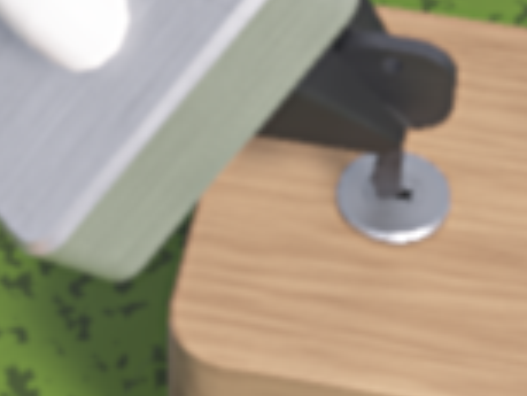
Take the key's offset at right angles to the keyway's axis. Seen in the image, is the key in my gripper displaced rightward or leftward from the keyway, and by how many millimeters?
Leftward, 1.9 mm

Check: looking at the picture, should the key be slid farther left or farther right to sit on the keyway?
Farther right

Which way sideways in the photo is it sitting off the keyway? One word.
left

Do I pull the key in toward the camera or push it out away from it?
Push it out away from the camera, 2.4 mm.

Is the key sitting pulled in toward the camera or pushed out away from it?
Pulled in toward the camera, 2.4 mm.

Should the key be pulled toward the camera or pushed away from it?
pushed

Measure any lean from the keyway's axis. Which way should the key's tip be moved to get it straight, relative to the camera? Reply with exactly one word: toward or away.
toward

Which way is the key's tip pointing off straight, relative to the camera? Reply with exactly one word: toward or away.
away

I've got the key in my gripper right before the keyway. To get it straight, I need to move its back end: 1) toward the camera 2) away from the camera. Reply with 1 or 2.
2
